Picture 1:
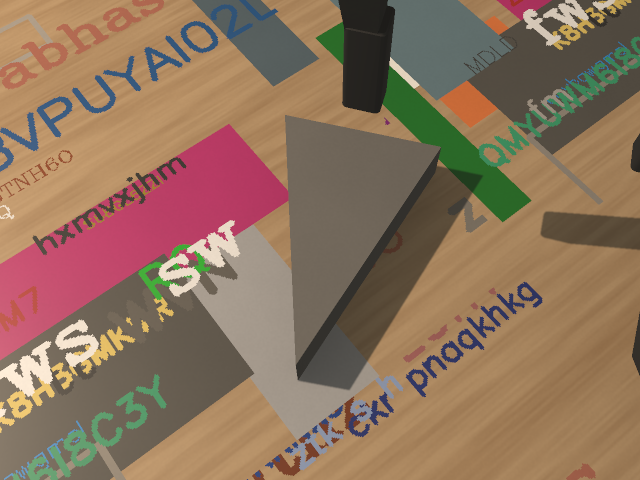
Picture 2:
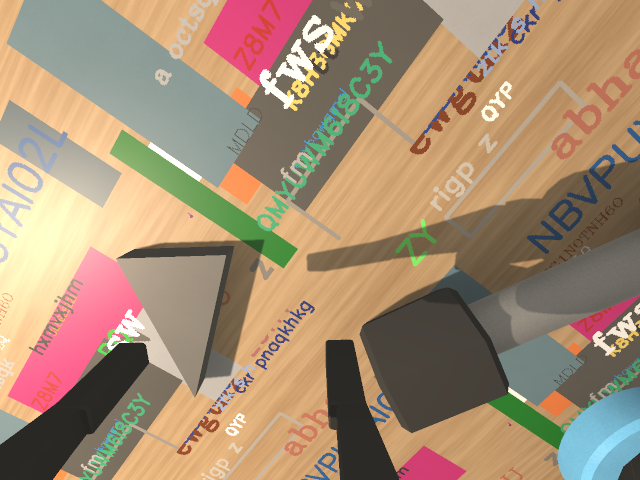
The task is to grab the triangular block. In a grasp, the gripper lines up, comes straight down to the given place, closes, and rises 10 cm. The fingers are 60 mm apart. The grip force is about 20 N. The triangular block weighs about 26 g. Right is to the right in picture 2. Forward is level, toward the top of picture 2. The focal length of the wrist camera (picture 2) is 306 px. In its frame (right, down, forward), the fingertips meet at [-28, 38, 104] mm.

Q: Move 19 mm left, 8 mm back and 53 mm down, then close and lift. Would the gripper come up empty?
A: Yes

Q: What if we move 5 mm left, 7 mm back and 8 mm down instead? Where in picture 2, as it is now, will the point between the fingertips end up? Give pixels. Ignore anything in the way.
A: [230, 355]

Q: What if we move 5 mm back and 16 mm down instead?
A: [248, 338]

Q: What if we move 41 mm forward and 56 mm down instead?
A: [259, 204]

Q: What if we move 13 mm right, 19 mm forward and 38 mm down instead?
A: [283, 260]

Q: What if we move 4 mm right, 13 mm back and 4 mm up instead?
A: [247, 391]

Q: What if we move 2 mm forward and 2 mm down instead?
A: [237, 344]
